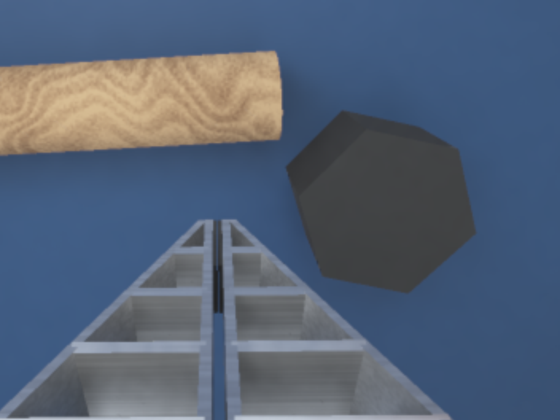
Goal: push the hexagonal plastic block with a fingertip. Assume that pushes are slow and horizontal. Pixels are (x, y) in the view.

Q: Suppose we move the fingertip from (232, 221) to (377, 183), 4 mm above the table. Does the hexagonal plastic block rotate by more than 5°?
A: No.

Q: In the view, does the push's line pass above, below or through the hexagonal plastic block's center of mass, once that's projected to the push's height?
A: Through it
